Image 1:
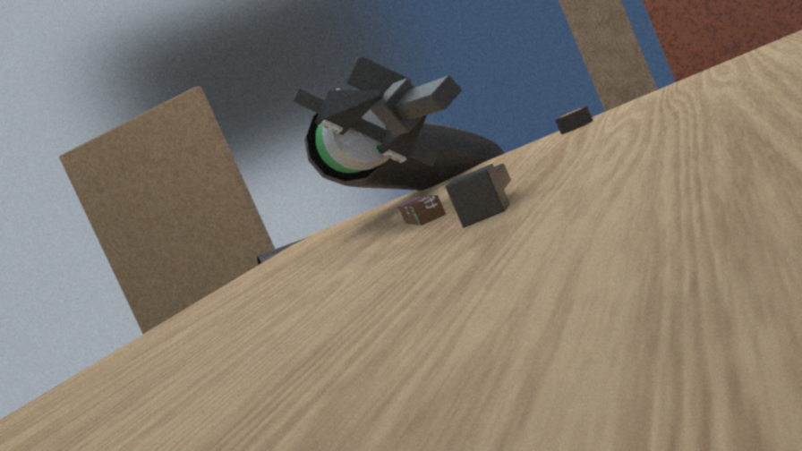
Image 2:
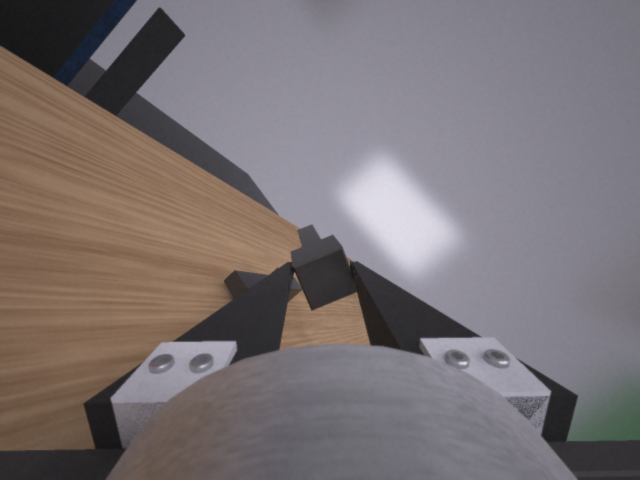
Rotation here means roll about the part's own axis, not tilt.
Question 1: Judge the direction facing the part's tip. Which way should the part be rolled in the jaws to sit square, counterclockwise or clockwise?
counterclockwise
